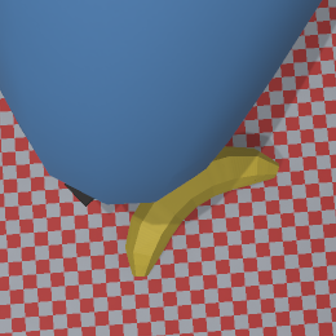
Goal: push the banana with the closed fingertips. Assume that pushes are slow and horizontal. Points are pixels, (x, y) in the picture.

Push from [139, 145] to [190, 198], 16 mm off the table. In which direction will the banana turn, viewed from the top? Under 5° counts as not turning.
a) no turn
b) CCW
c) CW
a
